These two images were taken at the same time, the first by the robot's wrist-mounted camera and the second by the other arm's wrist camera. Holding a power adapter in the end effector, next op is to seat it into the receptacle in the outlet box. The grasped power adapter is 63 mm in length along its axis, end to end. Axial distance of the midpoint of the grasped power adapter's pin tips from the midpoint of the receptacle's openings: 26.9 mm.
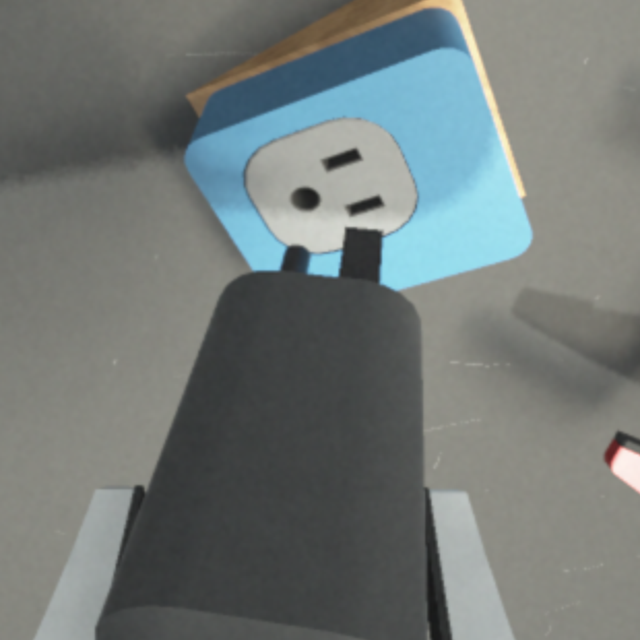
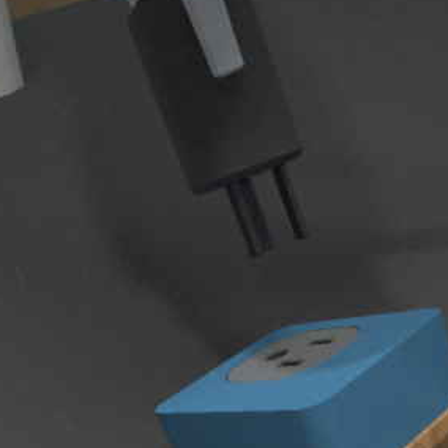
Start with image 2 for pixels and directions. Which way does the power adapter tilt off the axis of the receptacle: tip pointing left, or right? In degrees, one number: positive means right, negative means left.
-1
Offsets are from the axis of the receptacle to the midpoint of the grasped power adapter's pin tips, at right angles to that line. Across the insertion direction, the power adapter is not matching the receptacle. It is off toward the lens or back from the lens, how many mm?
Back from the lens, 1 mm.
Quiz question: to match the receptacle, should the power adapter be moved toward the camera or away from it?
Toward it
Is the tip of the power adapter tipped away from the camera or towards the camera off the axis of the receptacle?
towards
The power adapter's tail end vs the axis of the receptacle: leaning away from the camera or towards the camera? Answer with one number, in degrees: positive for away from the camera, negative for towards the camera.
+5
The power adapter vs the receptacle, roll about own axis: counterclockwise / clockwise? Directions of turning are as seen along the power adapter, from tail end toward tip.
clockwise
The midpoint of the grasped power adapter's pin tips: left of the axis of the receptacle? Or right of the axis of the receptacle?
right
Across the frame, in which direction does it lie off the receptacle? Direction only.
right
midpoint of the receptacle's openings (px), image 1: (330, 191)
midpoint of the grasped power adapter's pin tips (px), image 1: (331, 257)
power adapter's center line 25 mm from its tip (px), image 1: (312, 371)
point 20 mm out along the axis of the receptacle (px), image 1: (327, 254)
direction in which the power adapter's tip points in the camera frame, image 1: [0.12, -0.51, 0.85]
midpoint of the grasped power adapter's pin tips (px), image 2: (274, 248)
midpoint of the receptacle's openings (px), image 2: (292, 353)
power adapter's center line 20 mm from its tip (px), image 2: (246, 171)
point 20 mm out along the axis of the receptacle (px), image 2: (264, 282)
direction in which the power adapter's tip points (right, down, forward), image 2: [0.34, 0.90, 0.25]
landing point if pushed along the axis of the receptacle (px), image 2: (311, 345)
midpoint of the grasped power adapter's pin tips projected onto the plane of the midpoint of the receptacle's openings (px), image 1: (335, 170)
